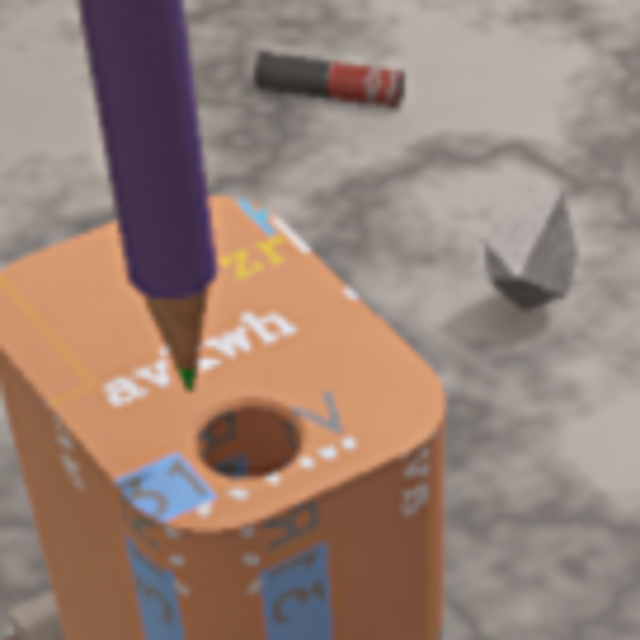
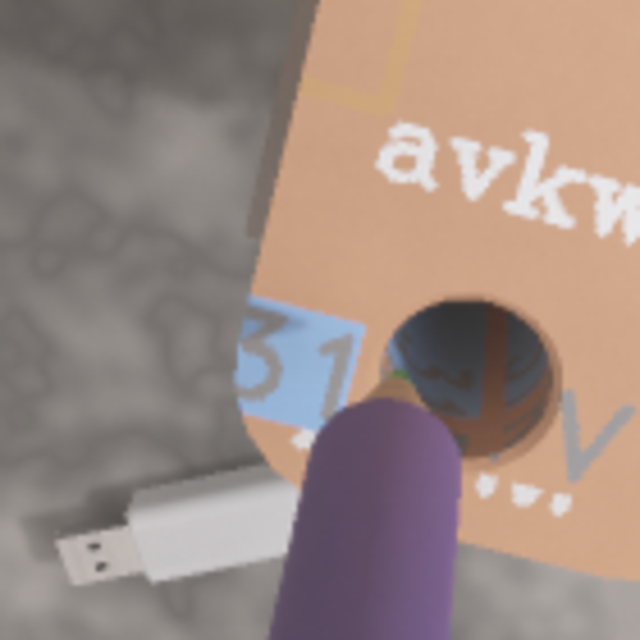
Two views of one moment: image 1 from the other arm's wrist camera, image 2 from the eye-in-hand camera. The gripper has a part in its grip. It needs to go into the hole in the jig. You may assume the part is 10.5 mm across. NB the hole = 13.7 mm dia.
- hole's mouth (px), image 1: (247, 437)
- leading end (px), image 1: (190, 389)
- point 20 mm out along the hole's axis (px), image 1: (232, 304)
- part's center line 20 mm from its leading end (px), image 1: (168, 245)
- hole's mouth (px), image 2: (465, 384)
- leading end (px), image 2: (398, 375)
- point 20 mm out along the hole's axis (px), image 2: (456, 496)
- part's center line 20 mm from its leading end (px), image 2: (381, 490)
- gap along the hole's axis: 8.2 mm
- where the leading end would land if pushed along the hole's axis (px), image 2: (405, 333)
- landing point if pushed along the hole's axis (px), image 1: (198, 442)
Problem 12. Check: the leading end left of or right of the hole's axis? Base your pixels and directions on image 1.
left
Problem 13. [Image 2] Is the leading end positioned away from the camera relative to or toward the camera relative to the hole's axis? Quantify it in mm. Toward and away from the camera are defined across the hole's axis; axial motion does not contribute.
toward, 3.6 mm
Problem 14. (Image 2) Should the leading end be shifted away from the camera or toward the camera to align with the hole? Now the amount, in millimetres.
away, 3.6 mm
